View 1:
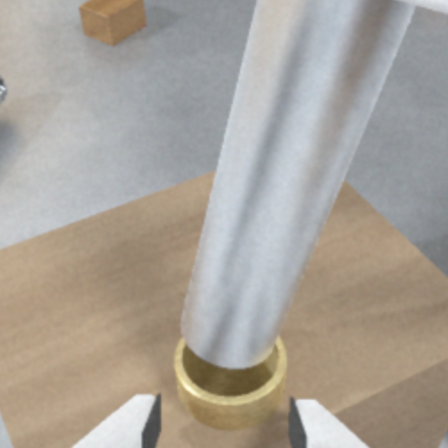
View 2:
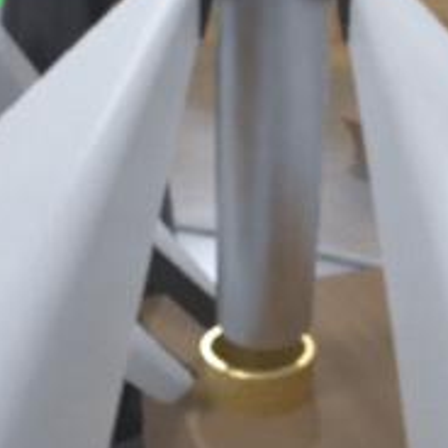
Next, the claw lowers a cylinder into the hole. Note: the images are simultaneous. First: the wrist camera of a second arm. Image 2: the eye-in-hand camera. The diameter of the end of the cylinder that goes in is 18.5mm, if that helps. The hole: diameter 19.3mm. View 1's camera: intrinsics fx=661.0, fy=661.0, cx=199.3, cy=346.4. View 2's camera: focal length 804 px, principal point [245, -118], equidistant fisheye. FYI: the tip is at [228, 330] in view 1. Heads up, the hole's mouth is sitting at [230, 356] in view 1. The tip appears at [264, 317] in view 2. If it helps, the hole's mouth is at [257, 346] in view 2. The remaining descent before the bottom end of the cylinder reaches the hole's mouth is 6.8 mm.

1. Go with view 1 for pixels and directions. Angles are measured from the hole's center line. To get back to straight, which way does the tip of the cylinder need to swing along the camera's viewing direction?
Away from the camera

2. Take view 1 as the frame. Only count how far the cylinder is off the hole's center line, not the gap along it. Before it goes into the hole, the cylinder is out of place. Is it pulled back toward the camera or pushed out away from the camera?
Pushed out

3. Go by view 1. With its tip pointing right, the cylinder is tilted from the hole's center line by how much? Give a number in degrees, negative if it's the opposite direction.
-13

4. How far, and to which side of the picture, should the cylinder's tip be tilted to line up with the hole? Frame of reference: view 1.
13° to the right
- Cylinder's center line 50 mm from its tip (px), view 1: [307, 86]
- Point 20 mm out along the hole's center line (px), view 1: [228, 287]
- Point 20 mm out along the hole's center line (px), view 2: [259, 257]
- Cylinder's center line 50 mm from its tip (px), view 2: [272, 91]
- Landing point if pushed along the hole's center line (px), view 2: [263, 346]
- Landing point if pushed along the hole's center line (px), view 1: [228, 351]
